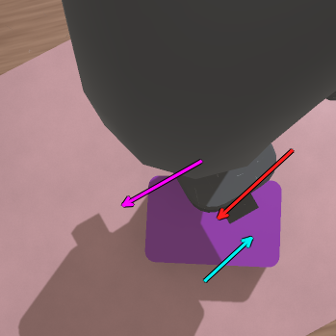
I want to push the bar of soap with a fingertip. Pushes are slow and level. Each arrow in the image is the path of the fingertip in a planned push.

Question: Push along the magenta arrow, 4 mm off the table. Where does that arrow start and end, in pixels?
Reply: From (200, 161) to (123, 204)

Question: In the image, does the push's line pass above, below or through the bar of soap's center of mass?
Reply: Above it

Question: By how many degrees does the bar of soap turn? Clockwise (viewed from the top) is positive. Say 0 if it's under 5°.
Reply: -15
